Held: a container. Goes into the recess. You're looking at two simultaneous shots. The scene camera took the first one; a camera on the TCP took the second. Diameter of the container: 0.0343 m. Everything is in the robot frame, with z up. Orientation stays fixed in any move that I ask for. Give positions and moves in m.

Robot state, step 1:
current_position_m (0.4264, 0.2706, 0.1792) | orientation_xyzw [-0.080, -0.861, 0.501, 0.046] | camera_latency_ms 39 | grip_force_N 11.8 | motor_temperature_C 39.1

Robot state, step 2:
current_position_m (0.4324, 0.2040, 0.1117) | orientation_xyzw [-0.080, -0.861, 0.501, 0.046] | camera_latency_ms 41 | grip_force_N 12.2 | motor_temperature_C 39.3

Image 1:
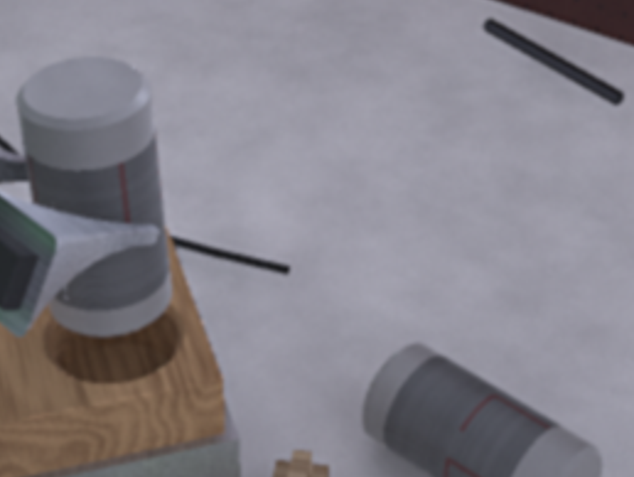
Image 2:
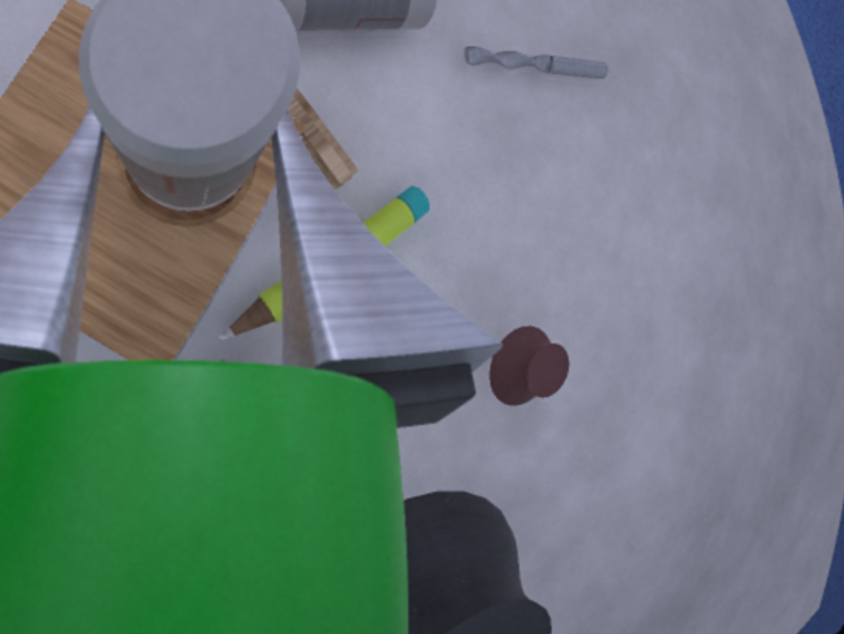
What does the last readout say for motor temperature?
39.3 C

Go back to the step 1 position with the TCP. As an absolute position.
(0.4264, 0.2706, 0.1792)

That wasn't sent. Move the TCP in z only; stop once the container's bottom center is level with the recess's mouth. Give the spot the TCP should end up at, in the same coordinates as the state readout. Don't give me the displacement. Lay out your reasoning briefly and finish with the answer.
Now at (0.4324, 0.2040, 0.1117)
Move by (0.0000, 0.0000, -0.0124)
x: 0.4324 + 0.0000 = 0.4324
y: 0.2040 + 0.0000 = 0.2040
z: 0.1117 - 0.0124 = 0.0993
So: (0.4324, 0.2040, 0.0993)

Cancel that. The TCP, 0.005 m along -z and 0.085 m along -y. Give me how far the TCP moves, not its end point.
(0.0000, -0.0850, -0.0050)
